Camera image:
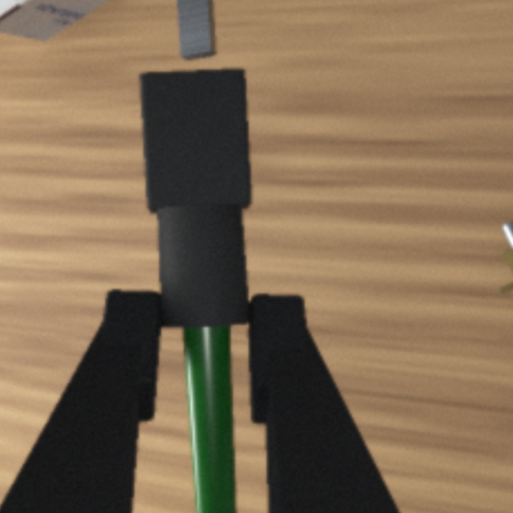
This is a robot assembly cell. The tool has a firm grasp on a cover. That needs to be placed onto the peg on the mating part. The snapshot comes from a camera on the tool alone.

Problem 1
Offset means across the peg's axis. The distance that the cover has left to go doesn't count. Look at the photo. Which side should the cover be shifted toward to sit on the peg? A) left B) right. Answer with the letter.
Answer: B
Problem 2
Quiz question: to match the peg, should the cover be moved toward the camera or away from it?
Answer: Toward it
